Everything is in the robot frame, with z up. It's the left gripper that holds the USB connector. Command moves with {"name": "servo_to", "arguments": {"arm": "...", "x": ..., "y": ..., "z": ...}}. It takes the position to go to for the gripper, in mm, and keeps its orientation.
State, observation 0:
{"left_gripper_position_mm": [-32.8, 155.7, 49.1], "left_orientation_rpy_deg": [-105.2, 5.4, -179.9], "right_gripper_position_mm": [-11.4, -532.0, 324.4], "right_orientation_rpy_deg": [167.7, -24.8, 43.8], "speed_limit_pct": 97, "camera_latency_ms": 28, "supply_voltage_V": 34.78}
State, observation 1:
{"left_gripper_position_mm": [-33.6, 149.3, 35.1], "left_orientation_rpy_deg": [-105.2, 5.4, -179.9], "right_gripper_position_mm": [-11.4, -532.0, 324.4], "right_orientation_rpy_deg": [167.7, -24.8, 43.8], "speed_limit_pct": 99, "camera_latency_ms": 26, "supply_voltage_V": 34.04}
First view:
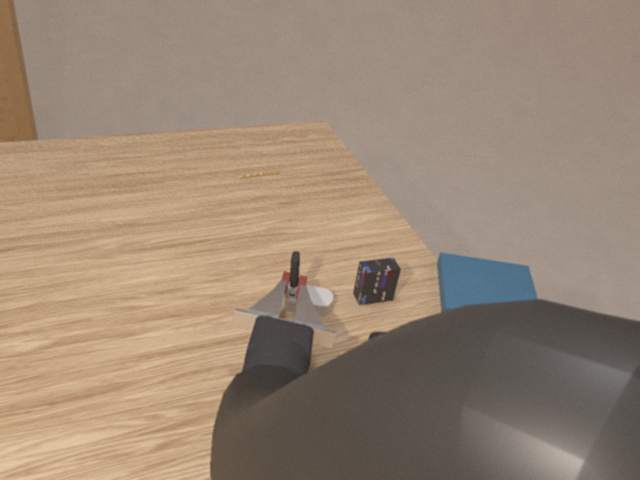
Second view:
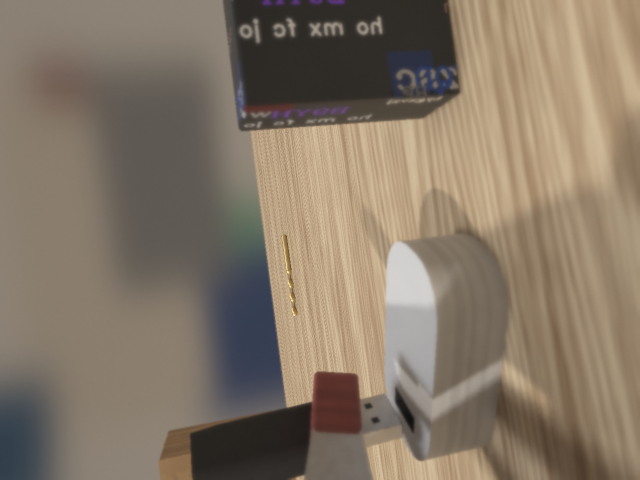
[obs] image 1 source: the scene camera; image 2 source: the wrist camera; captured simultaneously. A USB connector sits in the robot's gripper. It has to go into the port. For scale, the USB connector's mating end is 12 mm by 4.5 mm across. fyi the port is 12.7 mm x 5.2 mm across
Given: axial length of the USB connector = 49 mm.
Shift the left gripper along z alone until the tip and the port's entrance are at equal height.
{"name": "servo_to", "arguments": {"arm": "left", "x": -33.6, "y": 149.3, "z": 31.3}}
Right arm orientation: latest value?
[167.7, -24.8, 43.8]
